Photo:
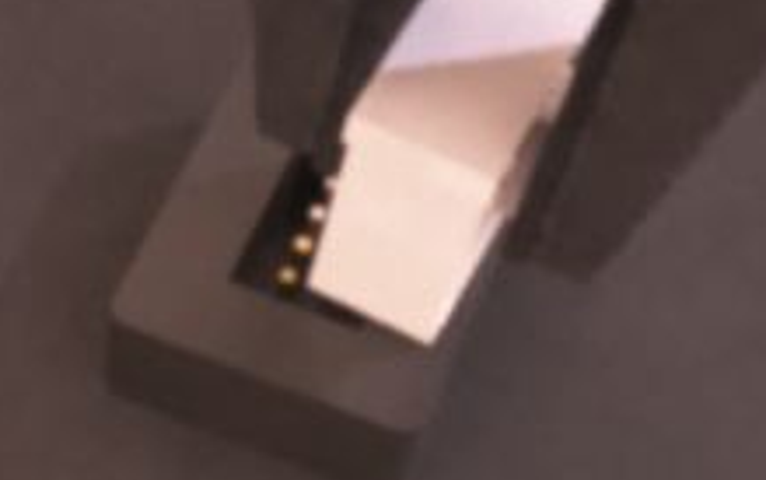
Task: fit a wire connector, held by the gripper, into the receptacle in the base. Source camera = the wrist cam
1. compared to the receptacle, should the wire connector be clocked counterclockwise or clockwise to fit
counterclockwise

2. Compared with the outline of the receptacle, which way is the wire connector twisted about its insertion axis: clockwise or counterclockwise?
It's twisted clockwise.

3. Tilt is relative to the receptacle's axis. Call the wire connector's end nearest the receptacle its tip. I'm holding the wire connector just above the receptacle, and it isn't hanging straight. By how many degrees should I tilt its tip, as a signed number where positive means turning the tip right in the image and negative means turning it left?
2°

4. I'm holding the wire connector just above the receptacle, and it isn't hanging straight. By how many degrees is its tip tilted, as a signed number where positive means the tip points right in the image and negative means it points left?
-2°

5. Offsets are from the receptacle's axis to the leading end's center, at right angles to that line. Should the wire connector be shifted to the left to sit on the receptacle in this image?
Yes

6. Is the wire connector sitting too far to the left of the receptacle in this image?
No
